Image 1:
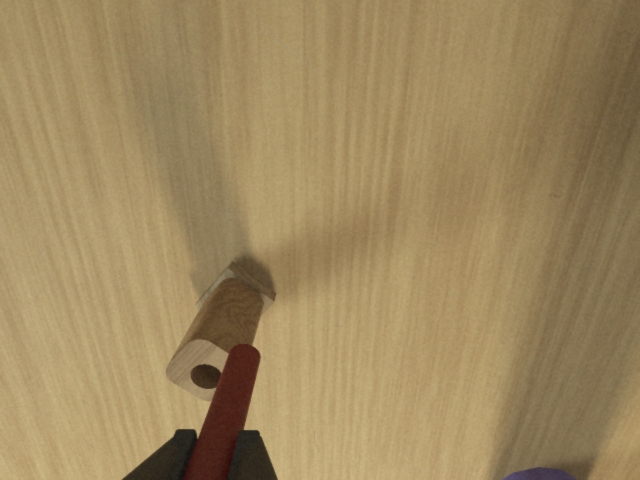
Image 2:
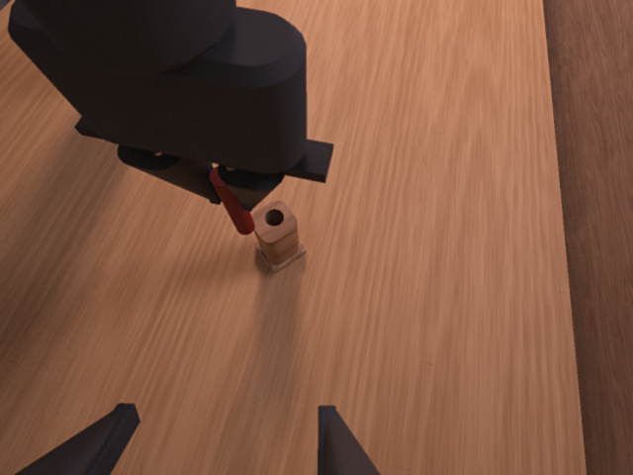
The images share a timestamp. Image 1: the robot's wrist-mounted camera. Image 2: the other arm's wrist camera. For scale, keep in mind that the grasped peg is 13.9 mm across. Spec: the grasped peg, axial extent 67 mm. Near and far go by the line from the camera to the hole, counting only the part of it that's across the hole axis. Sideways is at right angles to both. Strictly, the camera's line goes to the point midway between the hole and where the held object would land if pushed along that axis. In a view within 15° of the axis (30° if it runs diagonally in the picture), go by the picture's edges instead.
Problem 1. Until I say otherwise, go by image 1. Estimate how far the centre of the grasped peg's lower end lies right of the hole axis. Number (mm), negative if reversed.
+12.9
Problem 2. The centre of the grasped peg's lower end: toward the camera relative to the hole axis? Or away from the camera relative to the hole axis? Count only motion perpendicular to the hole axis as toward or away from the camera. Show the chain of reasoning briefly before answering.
Image 1: tip at [244, 356], hole at [206, 376]
Image 2: tip at [245, 226], hole at [274, 217]
Let g be the gap along the axis, d the offset away from image 1's camera, and s the offset to the right in image 1
s ≈ 12.9 mm
In image 1 it looks -12.4 mm out along the axis: 0.73 g + 0.68 d - 0.03 s = -12.4
In image 2 it looks -22.4 mm across the axis (right is positive): 0.74 d - 0.67 s = -22.4
Solving: g = 0.9 mm, d = -18.6 mm
So: Toward
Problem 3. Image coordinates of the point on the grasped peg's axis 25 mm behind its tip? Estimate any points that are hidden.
[230, 403]
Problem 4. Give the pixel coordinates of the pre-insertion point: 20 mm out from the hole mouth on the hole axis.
[191, 414]
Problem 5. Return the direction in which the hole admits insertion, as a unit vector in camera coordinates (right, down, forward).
[0.01, -0.39, 0.92]
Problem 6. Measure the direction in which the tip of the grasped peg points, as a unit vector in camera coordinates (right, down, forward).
[0.01, -0.39, 0.92]
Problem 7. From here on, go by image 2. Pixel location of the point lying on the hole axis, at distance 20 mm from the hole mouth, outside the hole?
[271, 204]
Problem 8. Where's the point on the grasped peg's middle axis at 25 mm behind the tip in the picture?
[238, 211]
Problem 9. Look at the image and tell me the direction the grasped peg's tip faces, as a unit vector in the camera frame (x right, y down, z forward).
[-0.02, 0.39, 0.92]
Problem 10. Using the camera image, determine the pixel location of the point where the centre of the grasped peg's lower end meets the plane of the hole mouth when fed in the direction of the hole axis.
[246, 227]
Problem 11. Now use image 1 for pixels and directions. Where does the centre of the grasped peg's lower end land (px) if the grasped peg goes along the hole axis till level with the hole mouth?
[245, 355]
